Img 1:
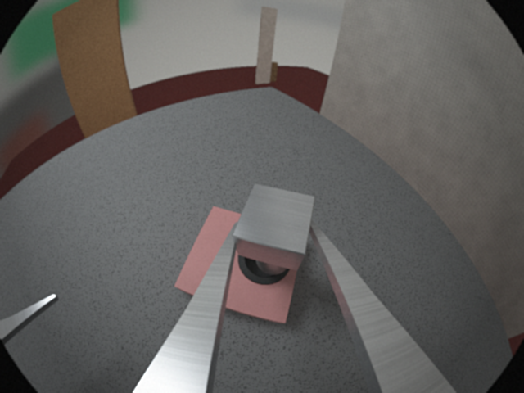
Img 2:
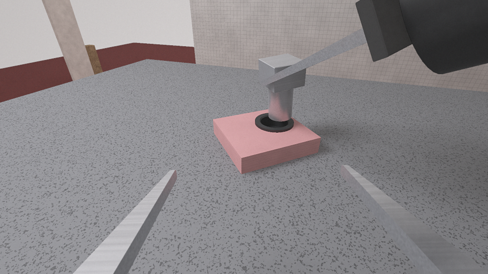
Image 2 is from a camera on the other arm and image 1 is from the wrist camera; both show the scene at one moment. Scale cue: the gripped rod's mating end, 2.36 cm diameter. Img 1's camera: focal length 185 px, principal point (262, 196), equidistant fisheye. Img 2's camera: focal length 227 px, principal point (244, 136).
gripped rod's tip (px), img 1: (273, 258)
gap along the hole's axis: 0.0054 m
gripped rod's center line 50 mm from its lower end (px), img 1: (276, 221)
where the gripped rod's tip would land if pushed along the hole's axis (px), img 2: (279, 120)
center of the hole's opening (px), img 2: (274, 120)
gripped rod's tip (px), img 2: (280, 115)
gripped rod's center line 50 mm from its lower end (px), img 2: (281, 66)
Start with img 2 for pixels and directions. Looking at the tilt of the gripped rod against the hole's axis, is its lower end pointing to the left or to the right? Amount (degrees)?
right, 3 degrees
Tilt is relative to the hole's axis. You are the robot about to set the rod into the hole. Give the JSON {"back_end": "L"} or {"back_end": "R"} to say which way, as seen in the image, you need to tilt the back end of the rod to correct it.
{"back_end": "R"}
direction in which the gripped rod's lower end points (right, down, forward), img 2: [0.06, 0.82, 0.57]
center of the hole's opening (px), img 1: (265, 257)
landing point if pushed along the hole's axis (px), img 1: (272, 261)
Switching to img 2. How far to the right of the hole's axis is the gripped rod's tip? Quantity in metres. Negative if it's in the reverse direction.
0.0053
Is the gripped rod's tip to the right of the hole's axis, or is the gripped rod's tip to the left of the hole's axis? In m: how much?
right, 0.0053 m
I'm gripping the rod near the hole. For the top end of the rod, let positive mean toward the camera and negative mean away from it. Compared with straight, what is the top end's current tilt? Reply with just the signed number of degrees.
5
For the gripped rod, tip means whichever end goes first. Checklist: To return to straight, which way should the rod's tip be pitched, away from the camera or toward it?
The tip should be pitched 5° toward the camera.
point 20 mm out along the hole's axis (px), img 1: (268, 246)
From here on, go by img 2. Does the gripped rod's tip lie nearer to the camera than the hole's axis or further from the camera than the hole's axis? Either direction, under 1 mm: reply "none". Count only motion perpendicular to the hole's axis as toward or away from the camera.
further
